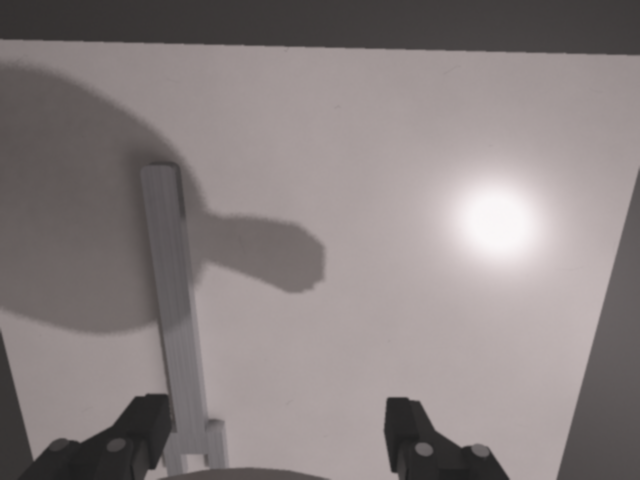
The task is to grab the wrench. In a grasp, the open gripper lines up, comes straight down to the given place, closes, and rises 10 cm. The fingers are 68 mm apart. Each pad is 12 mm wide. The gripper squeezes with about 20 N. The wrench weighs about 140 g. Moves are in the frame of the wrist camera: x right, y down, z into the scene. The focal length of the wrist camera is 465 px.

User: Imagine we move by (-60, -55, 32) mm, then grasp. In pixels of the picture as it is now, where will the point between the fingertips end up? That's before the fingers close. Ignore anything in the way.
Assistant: (130, 239)

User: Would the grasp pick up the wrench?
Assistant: No.

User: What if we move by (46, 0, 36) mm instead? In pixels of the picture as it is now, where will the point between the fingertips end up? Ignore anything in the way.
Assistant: (402, 379)

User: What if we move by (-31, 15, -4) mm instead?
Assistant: (177, 468)

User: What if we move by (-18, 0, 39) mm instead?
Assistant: (242, 376)

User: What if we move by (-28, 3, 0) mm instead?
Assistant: (191, 423)
